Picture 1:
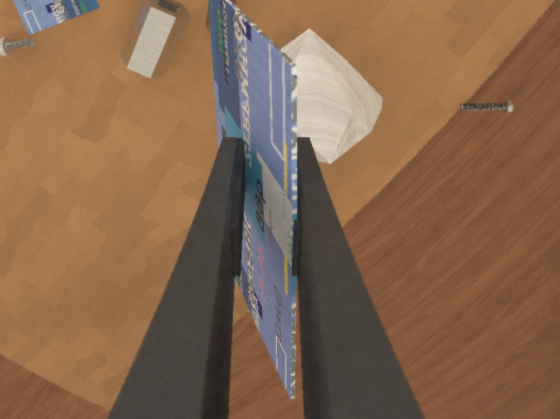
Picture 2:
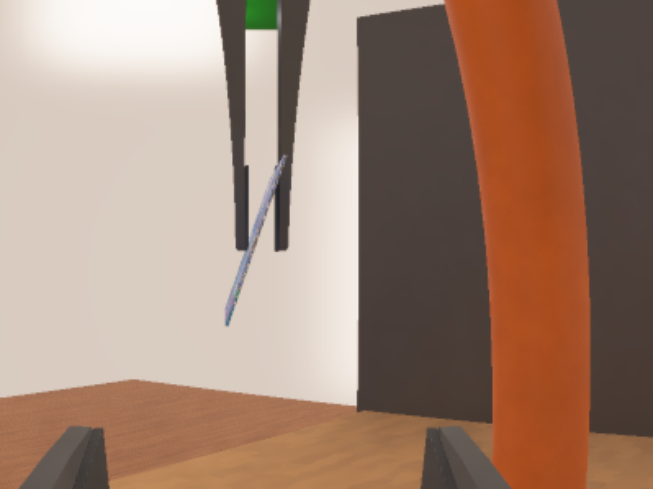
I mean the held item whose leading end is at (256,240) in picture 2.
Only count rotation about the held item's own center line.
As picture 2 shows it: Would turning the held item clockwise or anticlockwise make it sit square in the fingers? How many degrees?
18.8° anticlockwise
